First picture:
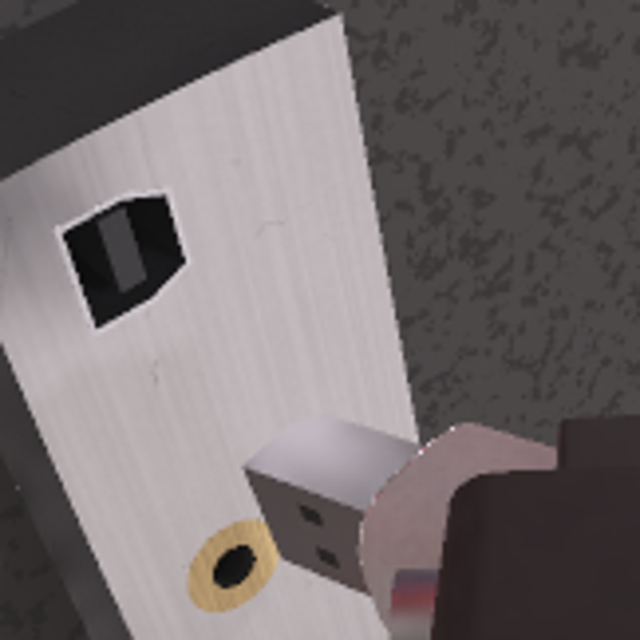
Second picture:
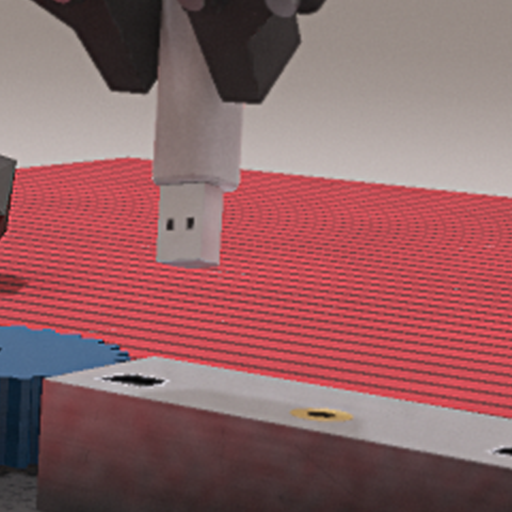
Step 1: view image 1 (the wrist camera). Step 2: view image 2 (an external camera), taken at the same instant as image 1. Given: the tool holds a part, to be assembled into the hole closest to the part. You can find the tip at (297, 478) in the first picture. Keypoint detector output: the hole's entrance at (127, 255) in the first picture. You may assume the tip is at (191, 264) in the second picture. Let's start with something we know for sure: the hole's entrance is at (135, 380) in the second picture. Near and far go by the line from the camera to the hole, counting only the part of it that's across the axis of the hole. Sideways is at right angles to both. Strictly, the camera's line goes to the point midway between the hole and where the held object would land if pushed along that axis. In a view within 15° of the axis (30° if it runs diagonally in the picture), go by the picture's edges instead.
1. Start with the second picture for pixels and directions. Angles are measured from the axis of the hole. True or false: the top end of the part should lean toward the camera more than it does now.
True

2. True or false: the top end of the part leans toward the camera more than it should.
False

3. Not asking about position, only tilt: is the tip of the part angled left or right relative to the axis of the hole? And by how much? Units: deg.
1 deg right

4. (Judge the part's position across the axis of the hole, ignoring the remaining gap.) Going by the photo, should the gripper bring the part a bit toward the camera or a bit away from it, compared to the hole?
A bit away from the camera, 5.0 mm.

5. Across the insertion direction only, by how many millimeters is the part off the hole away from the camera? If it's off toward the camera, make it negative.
-5.0 mm
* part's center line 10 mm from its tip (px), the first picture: (408, 519)
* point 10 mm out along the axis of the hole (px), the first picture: (196, 313)
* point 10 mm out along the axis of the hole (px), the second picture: (139, 317)
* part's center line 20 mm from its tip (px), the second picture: (198, 134)
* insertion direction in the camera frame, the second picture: [-0.04, 0.96, 0.26]
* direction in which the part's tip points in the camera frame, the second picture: [-0.06, 1.00, -0.02]
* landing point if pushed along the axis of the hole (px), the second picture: (182, 389)
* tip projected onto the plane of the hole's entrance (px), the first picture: (157, 350)

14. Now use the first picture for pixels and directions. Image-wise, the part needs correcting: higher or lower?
Higher
